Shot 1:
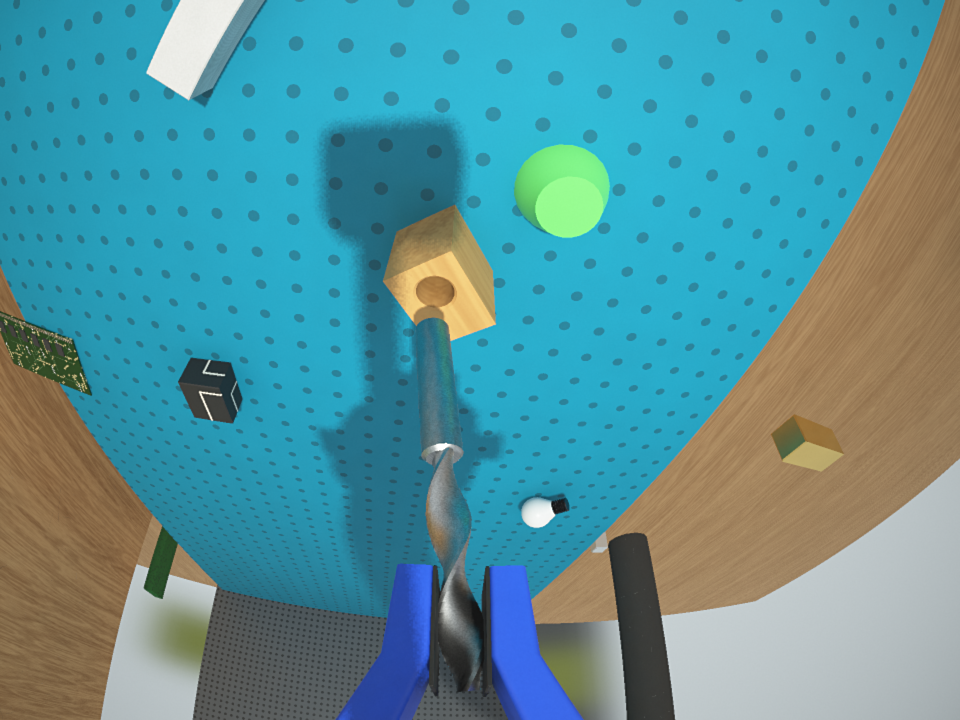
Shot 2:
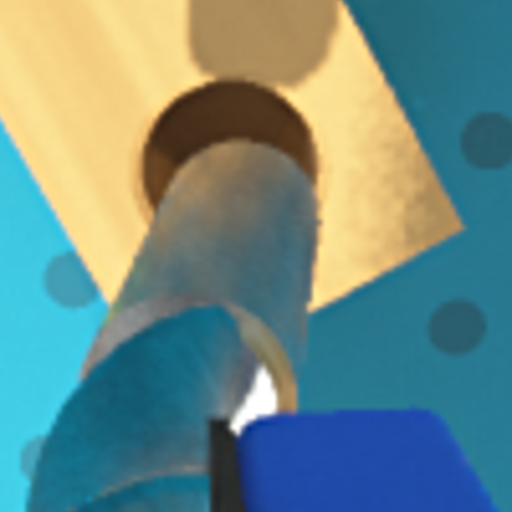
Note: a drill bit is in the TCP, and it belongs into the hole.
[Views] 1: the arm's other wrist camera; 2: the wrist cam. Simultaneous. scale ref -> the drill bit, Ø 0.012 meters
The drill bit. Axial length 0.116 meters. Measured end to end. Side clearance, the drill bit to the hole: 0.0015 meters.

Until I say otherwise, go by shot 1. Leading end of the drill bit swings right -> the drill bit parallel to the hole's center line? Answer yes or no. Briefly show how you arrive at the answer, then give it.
Leading end at (432, 327)
50 mm back along its center line: (442, 451)
If it were straight, that would be at (420, 446)
The difference has a component of 22.0 px right
At about 3.55 px/mm, that's 22.0 / 3.55 = 6.2 mm
Its rear end leans asin(6.2 / 50) = 7° that way, so its leading end points left
=> yes

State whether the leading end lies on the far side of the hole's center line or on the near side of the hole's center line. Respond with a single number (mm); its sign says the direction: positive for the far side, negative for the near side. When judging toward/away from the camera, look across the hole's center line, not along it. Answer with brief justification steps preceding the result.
Shot 1: leading end at (432, 327), hole at (435, 293)
Shot 2: leading end at (242, 216), hole at (230, 169)
Let g be the gap along the axis, d the offset away from shot 1's camera, and s the offset to the right in shot 1
s ≈ 0.2 mm
In shot 1 it looks 12.0 mm out along the axis: 0.6 g + 0.8 d = 12.0
In shot 2 it looks 3.7 mm out along the axis: 0.25 g - 0.92 d - 0.3 s = 3.7
Solving: g = 18.7 mm, d = 1.0 mm
=> +1.0

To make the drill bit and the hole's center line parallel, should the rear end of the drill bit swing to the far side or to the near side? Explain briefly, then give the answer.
Leading end at (432, 327)
50 mm back along its center line: (442, 451)
If it were straight, that would be at (420, 446)
The difference has a component of 5.2 px to the far side
At about 1.95 px/mm, that's 5.2 / 1.95 = 2.7 mm
Its rear end leans asin(2.7 / 50) = 3° that way, so its leading end points to the near side
=> near side
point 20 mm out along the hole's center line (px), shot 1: (431, 328)
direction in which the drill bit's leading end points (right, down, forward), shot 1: [-0.12, -0.75, 0.65]
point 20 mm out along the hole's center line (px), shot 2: (245, 233)
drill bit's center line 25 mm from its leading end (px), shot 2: (219, 291)
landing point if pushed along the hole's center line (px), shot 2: (229, 158)
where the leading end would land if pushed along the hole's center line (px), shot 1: (435, 295)

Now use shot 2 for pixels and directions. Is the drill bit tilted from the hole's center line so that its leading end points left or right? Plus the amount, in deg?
7° right
